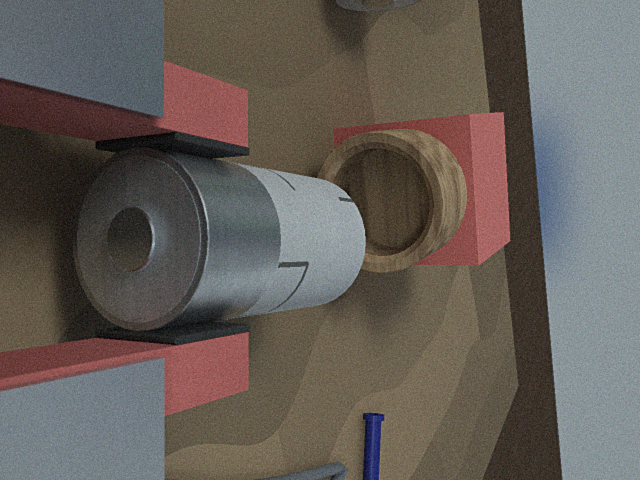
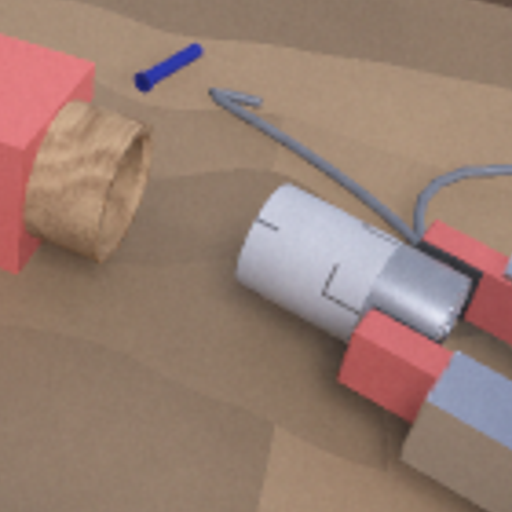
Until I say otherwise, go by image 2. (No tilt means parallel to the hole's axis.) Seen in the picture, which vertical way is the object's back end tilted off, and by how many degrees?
Down, 7°
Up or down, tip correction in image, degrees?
Down 7°
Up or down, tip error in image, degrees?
Up 7°
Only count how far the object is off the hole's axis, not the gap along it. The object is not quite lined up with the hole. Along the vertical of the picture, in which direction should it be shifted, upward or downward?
Downward
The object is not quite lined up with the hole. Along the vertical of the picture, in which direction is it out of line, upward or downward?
Upward
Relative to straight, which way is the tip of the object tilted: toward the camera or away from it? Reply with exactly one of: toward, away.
away
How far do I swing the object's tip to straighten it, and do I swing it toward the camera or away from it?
8°, toward the camera
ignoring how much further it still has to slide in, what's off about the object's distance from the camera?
it's too far
